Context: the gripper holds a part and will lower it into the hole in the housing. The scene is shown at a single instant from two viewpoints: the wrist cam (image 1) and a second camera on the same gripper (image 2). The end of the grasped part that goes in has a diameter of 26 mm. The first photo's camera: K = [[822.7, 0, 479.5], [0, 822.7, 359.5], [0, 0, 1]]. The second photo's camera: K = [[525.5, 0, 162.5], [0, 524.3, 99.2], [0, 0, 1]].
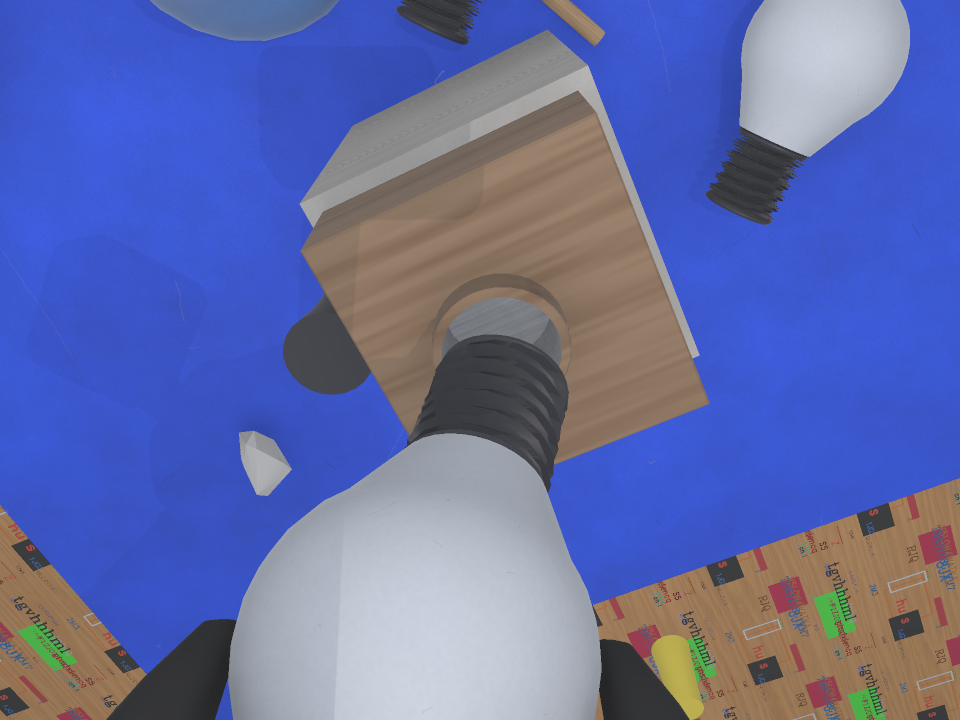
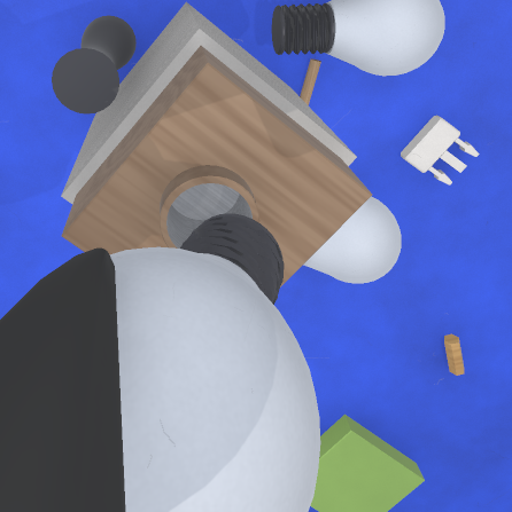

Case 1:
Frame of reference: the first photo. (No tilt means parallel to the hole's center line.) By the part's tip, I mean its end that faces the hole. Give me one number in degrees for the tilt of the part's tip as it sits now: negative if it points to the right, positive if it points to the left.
-15.6°
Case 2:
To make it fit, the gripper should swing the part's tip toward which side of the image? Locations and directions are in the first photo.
Left
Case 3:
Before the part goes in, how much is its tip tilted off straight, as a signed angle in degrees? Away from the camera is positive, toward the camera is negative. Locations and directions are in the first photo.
-15.0°
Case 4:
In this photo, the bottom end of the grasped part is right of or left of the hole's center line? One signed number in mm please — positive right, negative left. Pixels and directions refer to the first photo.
-0.1
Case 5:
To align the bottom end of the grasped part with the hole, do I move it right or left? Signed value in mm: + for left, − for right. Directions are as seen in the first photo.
-0.1
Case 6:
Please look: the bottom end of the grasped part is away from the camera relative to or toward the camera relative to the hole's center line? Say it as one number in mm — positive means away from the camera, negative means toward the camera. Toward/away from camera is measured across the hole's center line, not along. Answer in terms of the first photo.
-5.5
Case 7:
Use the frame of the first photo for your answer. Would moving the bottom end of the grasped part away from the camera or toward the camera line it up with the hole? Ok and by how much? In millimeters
5.5 mm away
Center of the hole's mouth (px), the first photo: [501, 353]
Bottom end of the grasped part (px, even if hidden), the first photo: [503, 382]
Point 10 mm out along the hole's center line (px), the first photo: [503, 374]
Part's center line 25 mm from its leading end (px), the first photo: [472, 483]
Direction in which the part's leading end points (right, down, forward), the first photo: [0.23, -0.65, 0.72]
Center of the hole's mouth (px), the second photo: [209, 222]
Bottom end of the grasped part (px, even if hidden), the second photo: [235, 258]
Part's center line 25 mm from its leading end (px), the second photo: [209, 308]
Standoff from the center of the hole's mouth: 24.1 mm
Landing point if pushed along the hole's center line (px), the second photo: [224, 214]
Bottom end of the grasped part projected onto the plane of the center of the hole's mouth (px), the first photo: [499, 331]
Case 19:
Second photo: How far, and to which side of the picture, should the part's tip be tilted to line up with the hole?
18.9° to the left
